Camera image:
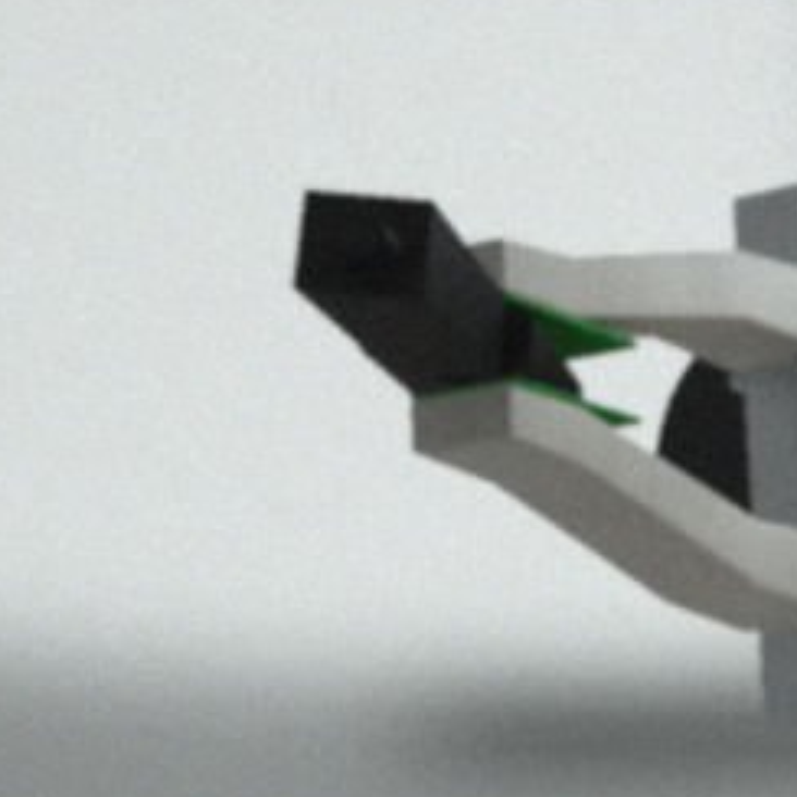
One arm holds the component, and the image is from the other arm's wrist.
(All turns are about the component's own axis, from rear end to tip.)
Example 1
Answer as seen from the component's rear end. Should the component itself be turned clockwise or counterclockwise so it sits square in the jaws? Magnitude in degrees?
clockwise, 9.1 degrees
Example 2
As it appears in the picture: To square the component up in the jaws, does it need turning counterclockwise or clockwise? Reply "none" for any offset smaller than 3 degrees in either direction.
counterclockwise
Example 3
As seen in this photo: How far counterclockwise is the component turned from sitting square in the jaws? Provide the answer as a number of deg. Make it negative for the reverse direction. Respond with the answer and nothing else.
-9.1
